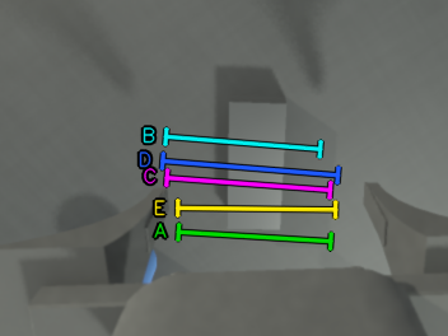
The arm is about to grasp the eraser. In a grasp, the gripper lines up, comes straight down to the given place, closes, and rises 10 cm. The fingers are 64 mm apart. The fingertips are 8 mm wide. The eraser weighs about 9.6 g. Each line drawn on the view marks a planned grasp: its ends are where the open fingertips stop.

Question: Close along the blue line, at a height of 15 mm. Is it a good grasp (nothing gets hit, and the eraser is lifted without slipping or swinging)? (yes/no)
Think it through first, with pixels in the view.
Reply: Open fingertips: [162, 160] and [337, 175]
Way in: clear.
Between the pads: nothing. They close 4 mm short of it.
Answer: no
